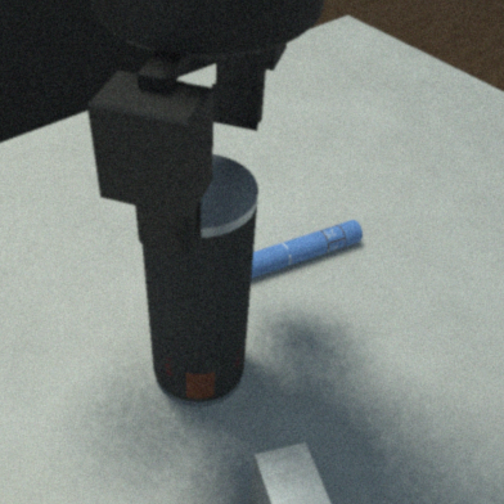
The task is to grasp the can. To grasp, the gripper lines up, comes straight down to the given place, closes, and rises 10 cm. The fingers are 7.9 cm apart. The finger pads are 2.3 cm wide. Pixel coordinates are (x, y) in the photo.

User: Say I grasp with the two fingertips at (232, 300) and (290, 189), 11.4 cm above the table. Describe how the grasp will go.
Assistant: A finger catches its edge, and pushes it aside.
